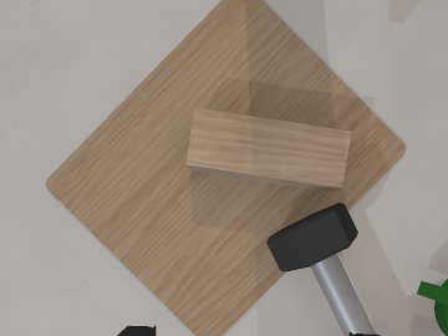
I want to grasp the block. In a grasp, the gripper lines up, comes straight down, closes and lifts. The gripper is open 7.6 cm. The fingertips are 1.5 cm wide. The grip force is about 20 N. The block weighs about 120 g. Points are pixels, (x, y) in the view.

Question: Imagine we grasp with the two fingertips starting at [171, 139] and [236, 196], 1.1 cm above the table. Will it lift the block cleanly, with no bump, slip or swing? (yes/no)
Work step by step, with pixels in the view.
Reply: Way in: clear.
The fingers overlap it by 2.3 cm from their tips.
They meet a corner or a slope.
That's too steep for friction to hold.
Answer: no
